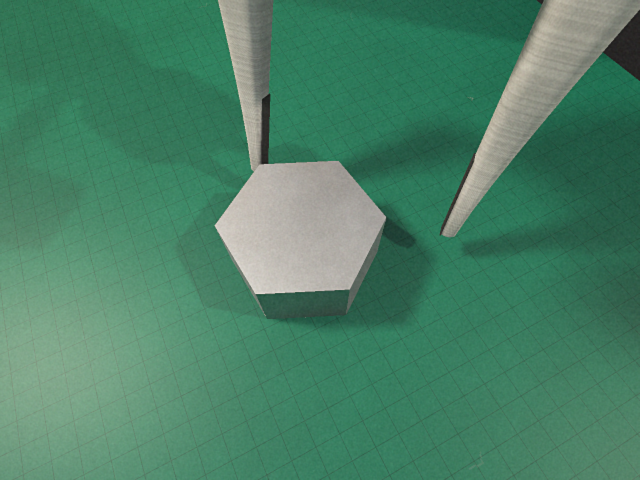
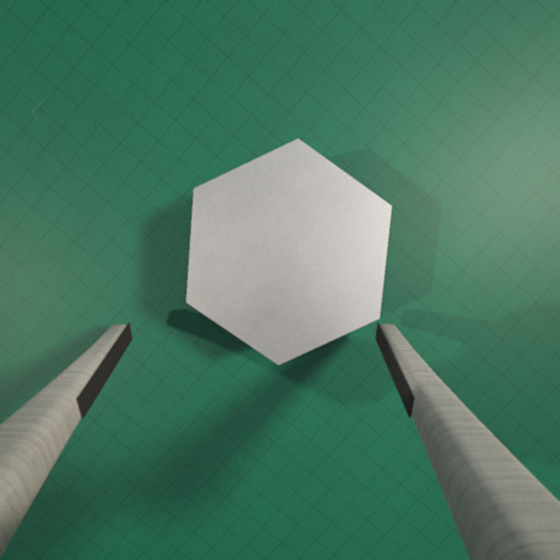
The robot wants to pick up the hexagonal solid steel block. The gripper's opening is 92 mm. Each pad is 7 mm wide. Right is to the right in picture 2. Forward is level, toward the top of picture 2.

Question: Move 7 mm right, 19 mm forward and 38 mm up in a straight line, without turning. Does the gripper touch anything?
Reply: No.
